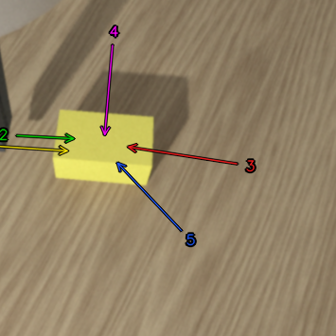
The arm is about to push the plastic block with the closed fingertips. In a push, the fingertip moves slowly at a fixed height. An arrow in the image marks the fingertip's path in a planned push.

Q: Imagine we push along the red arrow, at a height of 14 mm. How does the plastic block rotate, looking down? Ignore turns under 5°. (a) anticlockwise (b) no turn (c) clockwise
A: b
